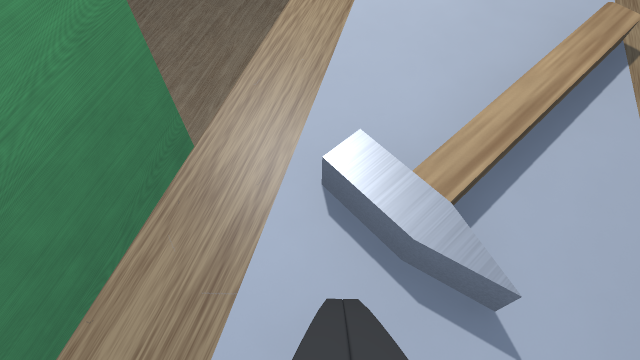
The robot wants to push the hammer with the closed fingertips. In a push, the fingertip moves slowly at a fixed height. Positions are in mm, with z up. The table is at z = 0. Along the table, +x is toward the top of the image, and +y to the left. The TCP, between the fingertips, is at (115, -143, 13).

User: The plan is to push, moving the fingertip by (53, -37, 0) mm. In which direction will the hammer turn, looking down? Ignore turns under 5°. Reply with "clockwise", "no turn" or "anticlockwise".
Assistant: no turn
